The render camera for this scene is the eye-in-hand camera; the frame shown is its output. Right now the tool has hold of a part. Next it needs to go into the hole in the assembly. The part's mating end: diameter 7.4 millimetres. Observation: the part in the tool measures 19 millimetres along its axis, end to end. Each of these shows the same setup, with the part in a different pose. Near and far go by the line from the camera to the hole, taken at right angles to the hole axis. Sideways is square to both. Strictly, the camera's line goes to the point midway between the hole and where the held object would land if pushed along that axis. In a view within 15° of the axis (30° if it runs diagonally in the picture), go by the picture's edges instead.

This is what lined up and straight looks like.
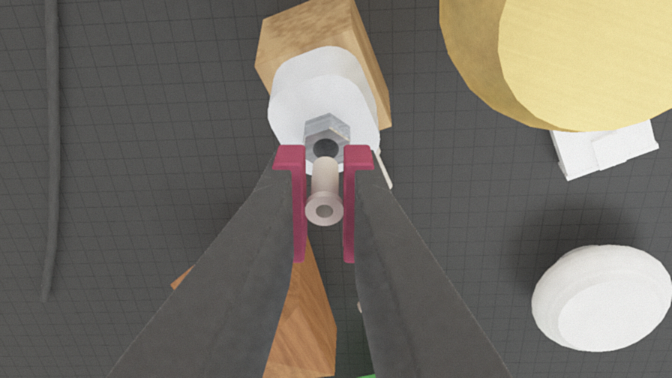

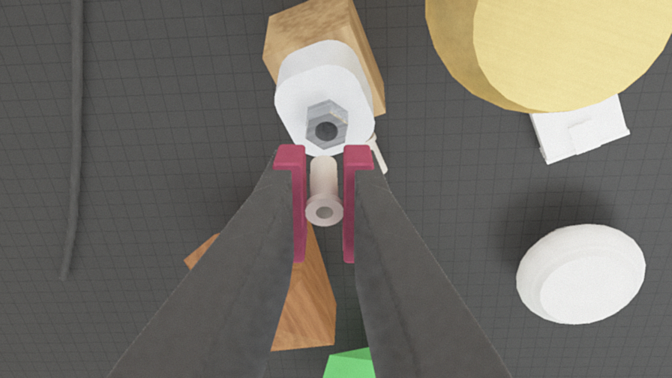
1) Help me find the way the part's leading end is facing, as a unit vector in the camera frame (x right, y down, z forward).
[-0.03, -0.68, 0.74]
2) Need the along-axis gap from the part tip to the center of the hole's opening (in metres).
0.0294 m

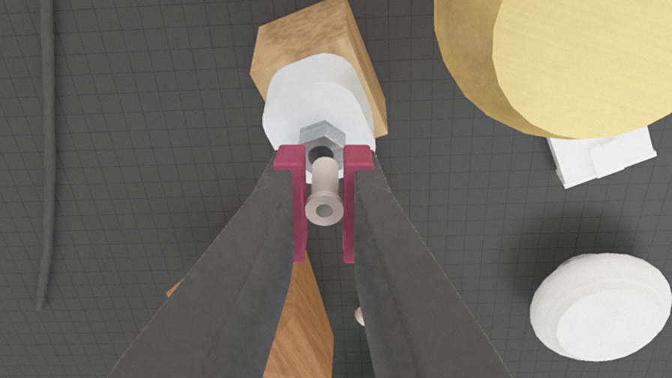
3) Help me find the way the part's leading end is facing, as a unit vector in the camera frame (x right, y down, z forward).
[0.00, -0.61, 0.79]
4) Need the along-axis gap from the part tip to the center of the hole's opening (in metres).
0.0065 m

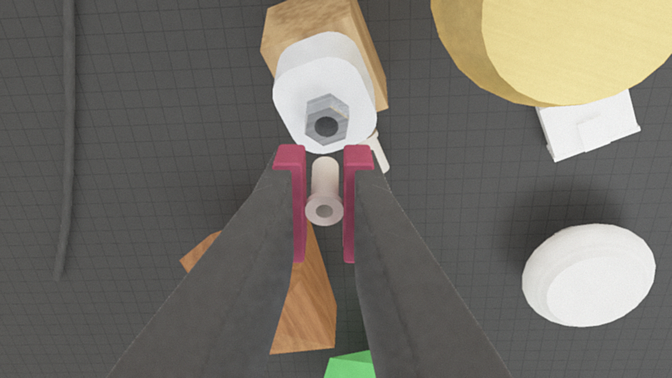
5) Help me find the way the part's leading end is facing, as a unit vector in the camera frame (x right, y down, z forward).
[0.00, -0.63, 0.78]
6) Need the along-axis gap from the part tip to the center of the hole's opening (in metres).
0.0239 m

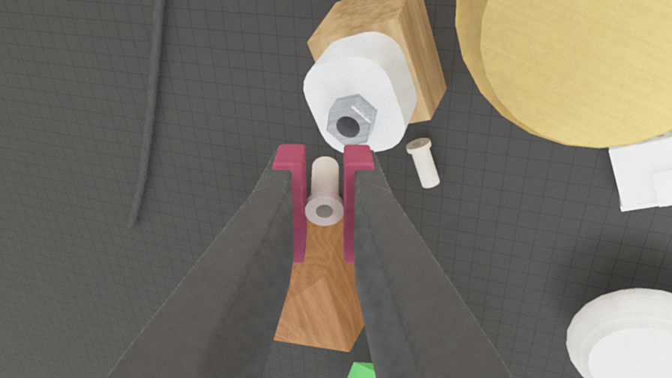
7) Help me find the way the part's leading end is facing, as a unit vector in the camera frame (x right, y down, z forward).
[0.00, -0.63, 0.78]
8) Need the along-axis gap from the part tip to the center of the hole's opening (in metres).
0.0218 m

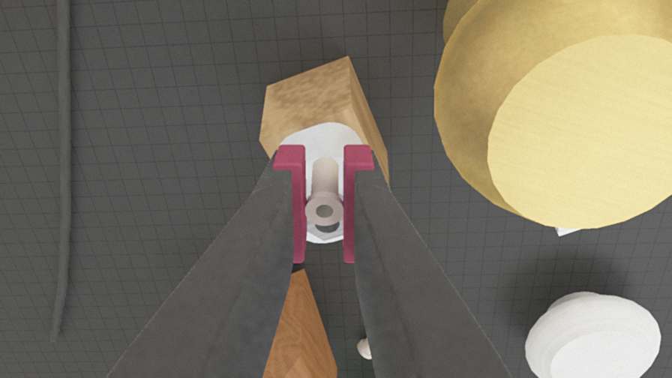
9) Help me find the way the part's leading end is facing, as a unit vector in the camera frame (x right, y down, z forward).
[0.00, -0.63, 0.78]
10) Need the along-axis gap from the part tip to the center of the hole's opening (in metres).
0.0019 m

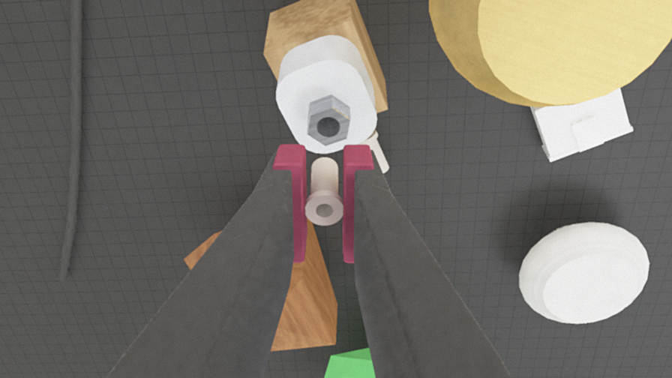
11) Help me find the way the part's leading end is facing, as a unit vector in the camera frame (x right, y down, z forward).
[-0.01, -0.60, 0.80]
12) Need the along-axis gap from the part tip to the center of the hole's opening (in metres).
0.0287 m

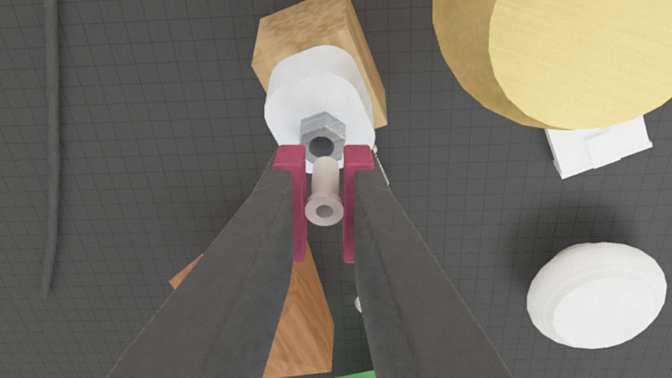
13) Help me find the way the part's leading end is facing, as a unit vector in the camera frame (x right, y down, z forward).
[0.01, -0.63, 0.78]
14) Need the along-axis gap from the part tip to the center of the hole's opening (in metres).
0.0110 m
